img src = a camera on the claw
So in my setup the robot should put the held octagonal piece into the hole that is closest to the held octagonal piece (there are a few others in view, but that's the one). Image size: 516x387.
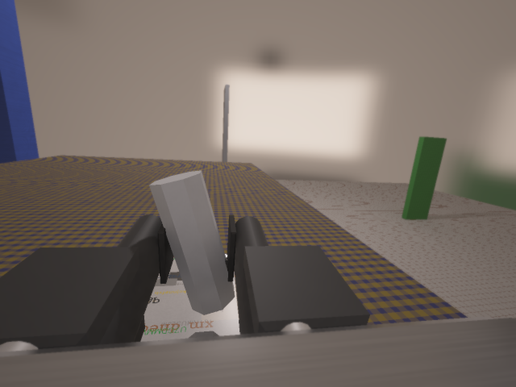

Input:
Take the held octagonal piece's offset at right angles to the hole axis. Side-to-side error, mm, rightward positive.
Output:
3.7 mm
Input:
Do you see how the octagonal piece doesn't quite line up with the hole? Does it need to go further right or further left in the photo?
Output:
It needs to go further left.
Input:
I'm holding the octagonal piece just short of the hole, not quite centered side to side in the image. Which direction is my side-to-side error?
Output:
Rightward.
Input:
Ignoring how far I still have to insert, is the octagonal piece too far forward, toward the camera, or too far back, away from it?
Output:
It's too far back.
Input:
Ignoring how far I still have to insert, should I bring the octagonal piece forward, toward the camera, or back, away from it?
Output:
I should bring it forward.
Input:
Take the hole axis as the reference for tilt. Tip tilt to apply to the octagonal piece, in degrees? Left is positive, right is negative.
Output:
+16°
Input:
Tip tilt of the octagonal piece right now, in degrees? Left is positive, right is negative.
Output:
-16°
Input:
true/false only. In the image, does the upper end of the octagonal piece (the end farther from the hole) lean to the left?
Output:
true
